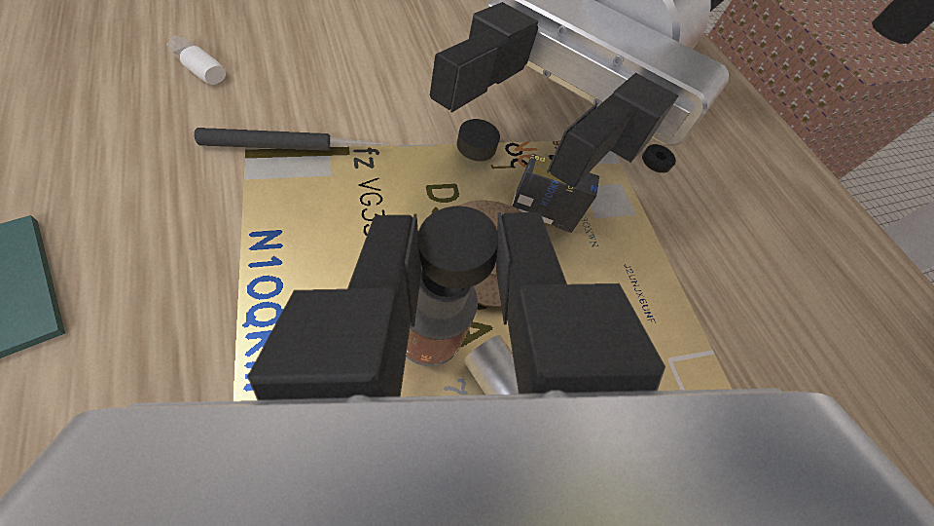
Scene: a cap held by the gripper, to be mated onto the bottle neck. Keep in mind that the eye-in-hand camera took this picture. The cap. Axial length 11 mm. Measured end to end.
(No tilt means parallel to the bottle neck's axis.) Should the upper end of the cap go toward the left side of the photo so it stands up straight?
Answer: No
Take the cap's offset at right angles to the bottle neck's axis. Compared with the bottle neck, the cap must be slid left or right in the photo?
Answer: Left
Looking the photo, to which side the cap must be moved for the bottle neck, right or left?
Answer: Left
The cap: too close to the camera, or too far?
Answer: Too far
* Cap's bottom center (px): (458, 256)
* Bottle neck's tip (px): (445, 275)
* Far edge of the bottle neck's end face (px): (451, 252)
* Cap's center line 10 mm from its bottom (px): (457, 239)
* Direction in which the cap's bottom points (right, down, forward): [0.00, 0.55, 0.84]
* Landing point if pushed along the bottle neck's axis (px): (453, 272)
